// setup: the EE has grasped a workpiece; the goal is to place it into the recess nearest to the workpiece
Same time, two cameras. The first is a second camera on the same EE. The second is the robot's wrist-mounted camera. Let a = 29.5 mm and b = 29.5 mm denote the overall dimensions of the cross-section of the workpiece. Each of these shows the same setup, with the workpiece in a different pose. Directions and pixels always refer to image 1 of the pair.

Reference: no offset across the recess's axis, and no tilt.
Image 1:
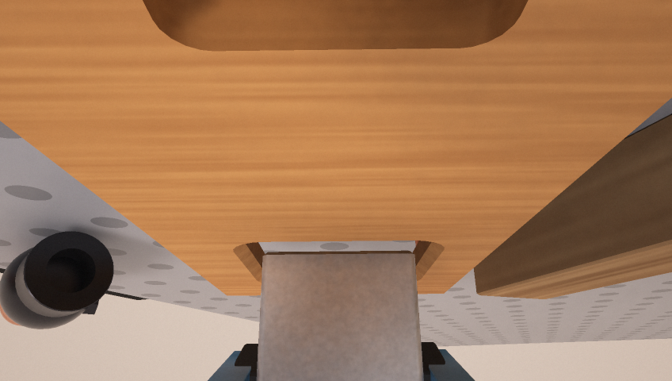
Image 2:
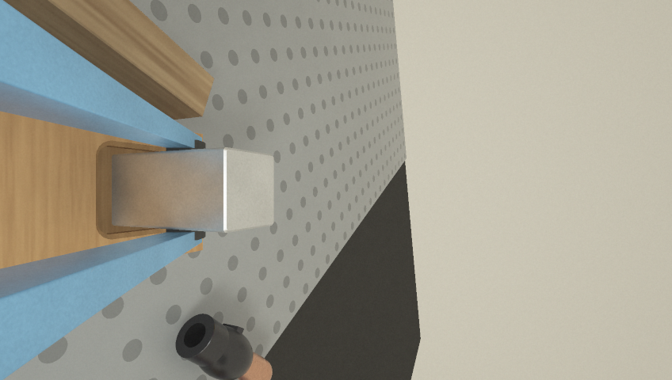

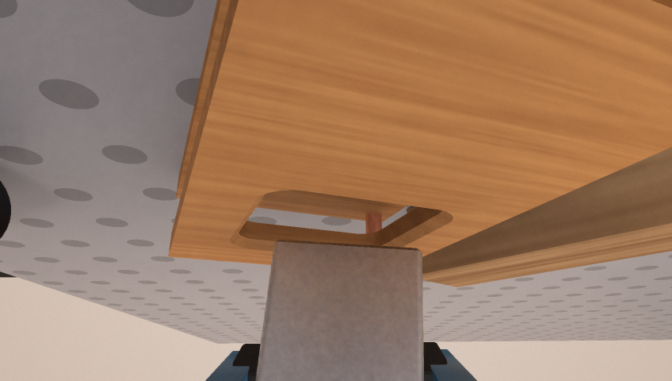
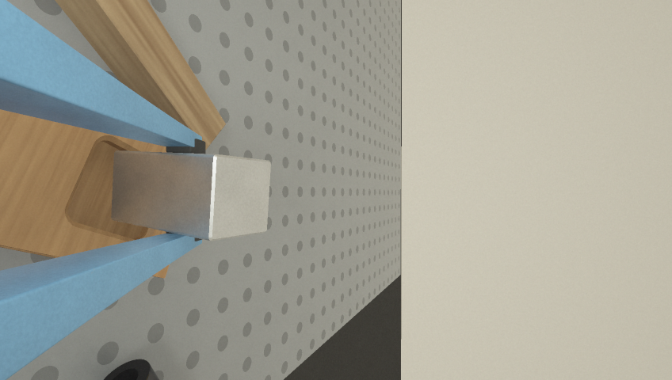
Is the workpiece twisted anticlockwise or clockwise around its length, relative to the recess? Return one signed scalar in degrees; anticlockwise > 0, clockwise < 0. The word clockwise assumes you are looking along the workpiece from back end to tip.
22
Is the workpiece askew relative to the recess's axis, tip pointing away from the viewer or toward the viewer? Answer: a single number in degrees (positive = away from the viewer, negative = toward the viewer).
5
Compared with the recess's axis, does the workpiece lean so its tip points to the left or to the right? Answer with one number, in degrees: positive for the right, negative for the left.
4
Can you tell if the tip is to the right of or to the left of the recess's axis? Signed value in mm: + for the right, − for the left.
2.8
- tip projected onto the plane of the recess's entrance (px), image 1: (346, 237)
